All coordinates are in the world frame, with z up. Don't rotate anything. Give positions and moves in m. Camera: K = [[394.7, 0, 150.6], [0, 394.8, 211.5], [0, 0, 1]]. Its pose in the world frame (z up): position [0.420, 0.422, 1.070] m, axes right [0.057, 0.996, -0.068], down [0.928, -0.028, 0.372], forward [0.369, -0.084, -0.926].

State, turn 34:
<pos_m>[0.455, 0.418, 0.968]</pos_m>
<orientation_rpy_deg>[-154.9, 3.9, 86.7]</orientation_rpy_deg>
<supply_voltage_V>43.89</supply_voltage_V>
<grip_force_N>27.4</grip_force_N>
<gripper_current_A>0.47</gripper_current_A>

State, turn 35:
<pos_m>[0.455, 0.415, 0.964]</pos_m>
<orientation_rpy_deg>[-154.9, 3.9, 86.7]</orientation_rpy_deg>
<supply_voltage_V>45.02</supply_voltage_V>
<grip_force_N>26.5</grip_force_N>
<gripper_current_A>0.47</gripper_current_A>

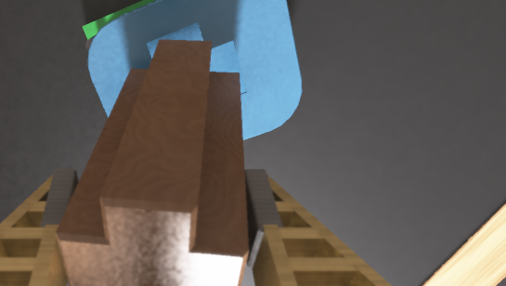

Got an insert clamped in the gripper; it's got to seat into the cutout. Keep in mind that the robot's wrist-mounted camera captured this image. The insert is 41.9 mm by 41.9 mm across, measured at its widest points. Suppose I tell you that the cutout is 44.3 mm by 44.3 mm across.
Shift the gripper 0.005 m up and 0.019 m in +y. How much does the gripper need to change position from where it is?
[0.000, 0.019, 0.005]

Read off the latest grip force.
26.5 N

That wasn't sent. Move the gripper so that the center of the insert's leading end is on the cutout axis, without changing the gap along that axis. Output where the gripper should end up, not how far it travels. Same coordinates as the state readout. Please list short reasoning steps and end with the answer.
Now at [0.455, 0.415, 0.964]
Move by [0.000, 0.003, 0.000]
x: 0.455 + 0.000 = 0.455
y: 0.415 + 0.003 = 0.418
z: 0.964 + 0.000 = 0.964
Answer: [0.455, 0.418, 0.964]

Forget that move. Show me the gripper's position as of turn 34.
[0.455, 0.418, 0.968]
